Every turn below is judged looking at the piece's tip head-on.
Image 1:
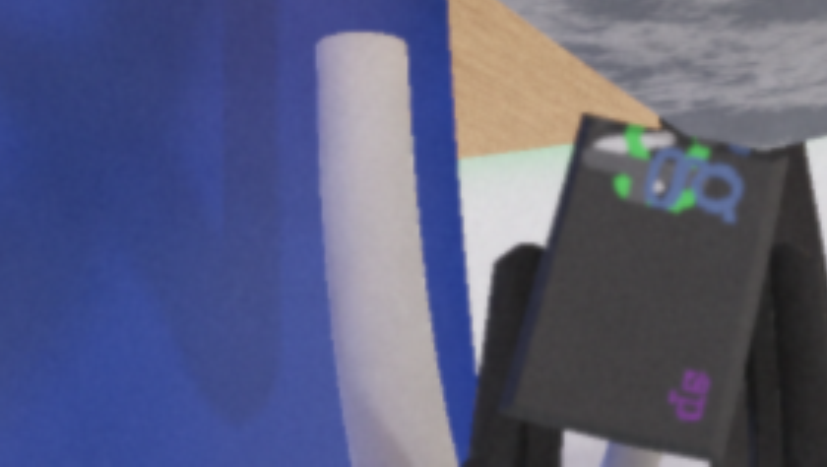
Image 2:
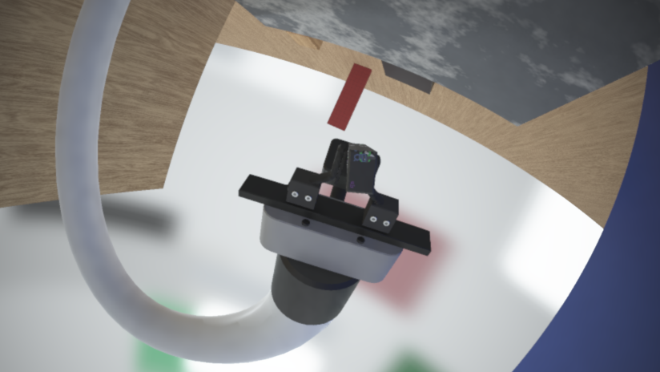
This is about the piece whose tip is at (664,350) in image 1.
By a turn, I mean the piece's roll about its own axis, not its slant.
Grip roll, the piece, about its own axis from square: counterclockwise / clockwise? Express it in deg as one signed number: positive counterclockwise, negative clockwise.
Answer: +13
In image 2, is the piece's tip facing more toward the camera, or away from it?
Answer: Toward
